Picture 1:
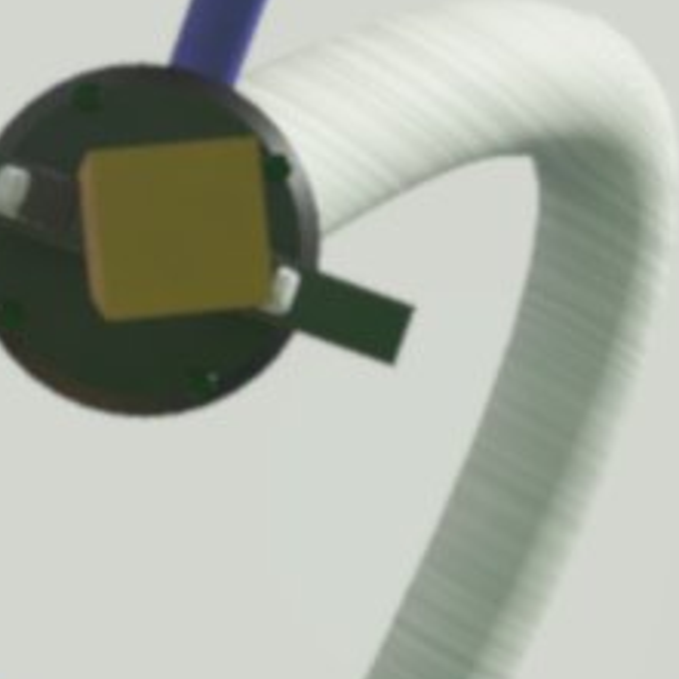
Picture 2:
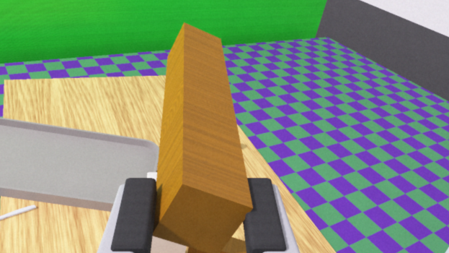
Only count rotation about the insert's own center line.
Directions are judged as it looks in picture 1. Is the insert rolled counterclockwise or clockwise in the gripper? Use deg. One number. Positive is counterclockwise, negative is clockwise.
26

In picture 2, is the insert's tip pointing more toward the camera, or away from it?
Away
